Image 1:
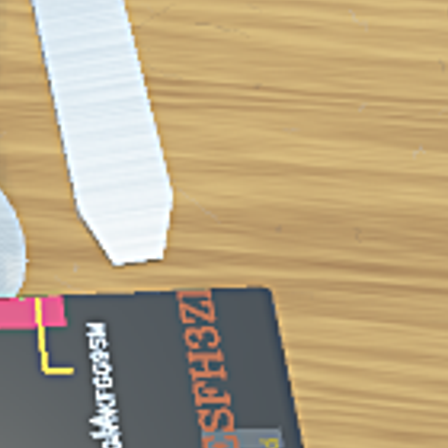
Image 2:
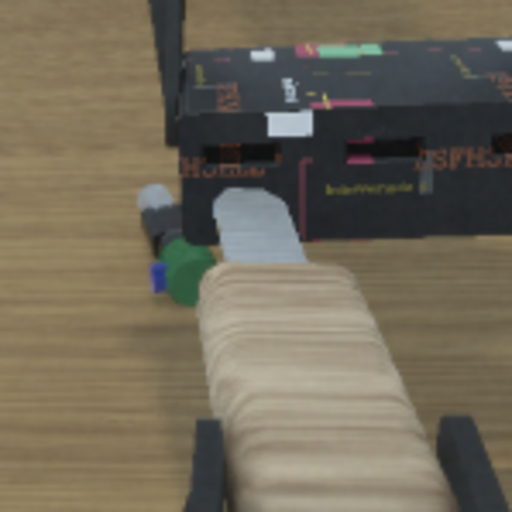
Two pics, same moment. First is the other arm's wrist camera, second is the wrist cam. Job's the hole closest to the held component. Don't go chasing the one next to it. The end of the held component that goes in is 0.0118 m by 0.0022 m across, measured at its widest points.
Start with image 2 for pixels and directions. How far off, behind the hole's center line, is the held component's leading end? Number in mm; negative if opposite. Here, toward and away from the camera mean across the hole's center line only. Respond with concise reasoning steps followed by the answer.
Image 2: tip at (244, 191), hole at (241, 156)
Image 1: tip at (137, 262), hole at (157, 318)
Let g be the gap along the axis, d the offset away from image 2's camera, and s the offset to the right in image 2
s ≈ 0.1 mm
In image 2 it looks 6.3 mm out along the axis: 0.3 g + 0.95 d = 6.3
In image 1 it looks 7.2 mm out along the axis: 0.93 g - 0.34 d + 0.12 s = 7.2
Solving: g = 9.1 mm, d = 3.8 mm
So: +3.8

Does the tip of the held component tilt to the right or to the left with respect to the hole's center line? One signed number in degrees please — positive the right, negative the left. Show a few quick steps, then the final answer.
Tip at (244, 191)
50 mm back along its center line: (279, 309)
If it were straight, that would be at (254, 310)
The difference has a component of 24.9 px to the right
At about 7.28 px/mm, that's 24.9 / 7.28 = 3.4 mm
Its back end leans asin(3.4 / 50) = 4° that way, so its tip points to the left
So: -4

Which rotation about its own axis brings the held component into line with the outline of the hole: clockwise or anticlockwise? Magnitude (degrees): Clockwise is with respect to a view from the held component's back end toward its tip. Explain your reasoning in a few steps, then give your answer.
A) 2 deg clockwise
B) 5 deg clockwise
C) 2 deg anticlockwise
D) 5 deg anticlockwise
Across its tip, its midline runs from (227, 191) to (261, 192)
Matched to the hole, that would run from (227, 192) to (261, 190)
So it's rolled about 5° clockwise
So: D
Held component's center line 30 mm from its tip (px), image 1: (90, 62)
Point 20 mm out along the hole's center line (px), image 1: (134, 171)
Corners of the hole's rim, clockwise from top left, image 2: (205, 148), (276, 146), (277, 163), (206, 165)
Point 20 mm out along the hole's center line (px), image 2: (244, 192)
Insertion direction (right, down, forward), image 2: [0.03, -0.37, 0.93]
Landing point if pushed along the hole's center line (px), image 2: (243, 175)
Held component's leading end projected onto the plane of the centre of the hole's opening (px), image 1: (148, 330)

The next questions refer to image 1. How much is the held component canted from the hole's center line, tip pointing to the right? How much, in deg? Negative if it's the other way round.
+4

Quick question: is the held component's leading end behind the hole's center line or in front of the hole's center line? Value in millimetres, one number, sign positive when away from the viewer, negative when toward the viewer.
+3.4
